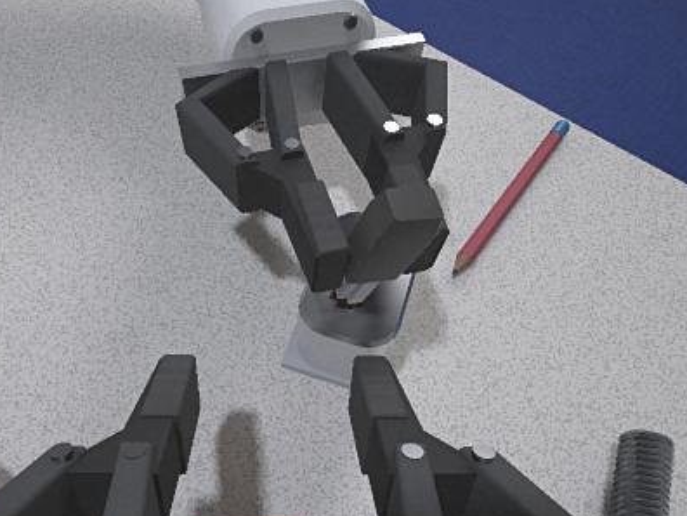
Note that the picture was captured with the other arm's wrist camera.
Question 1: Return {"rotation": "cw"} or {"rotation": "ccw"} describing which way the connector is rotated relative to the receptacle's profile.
{"rotation": "ccw"}

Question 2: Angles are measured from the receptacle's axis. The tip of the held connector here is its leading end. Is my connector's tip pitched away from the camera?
Yes.

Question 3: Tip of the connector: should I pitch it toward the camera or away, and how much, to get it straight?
Toward, 2°

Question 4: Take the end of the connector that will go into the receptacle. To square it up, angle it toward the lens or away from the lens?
Toward the lens

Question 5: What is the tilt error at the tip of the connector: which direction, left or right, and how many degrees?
Left, 14°

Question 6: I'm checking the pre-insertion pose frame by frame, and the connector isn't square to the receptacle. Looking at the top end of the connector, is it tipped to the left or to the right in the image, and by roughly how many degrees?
To the right, about 14°
